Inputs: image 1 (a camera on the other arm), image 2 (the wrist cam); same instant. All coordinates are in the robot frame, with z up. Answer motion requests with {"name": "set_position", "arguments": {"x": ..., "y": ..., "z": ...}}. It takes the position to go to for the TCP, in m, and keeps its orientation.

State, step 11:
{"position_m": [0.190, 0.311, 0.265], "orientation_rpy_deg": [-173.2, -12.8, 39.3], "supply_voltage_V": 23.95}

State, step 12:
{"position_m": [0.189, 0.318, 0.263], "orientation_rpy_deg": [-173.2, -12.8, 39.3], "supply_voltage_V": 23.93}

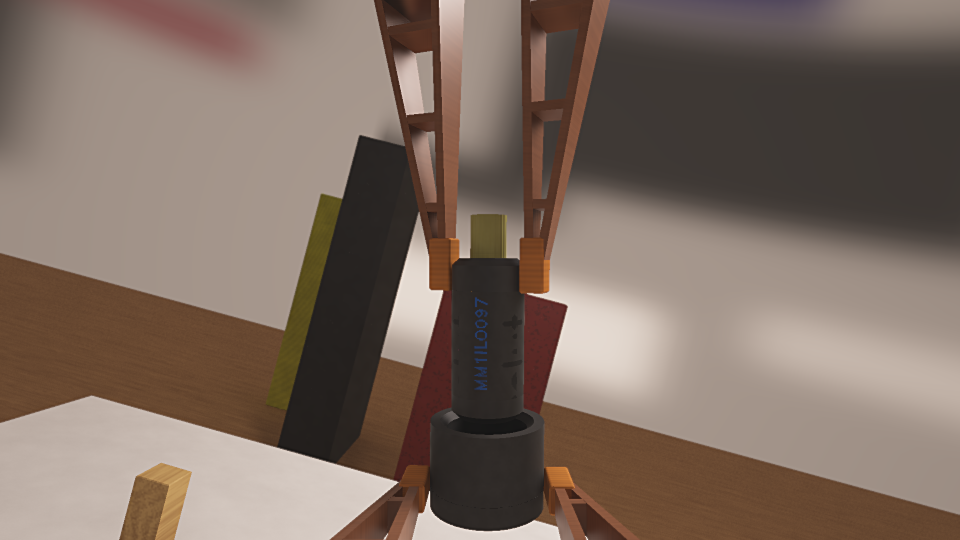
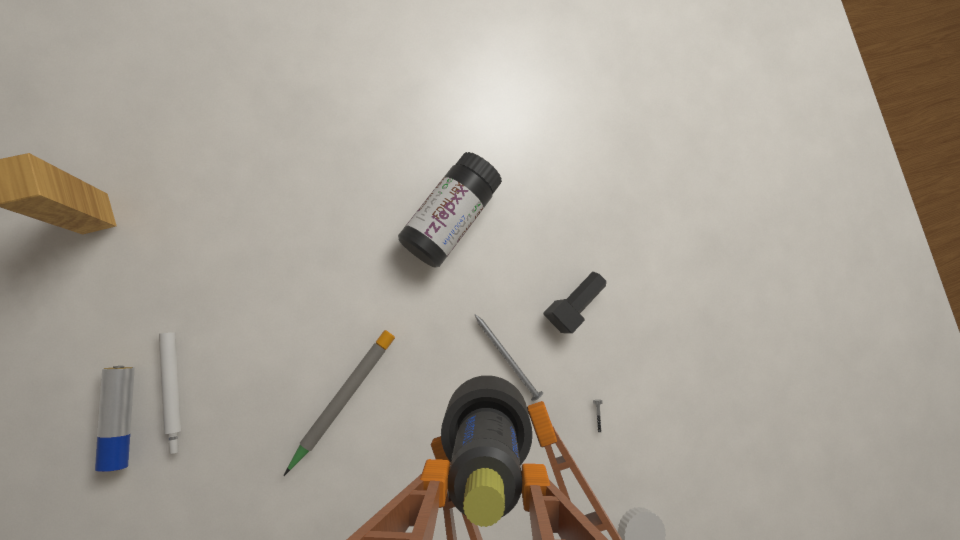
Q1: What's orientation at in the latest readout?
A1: [-173.2, -12.8, 39.3]
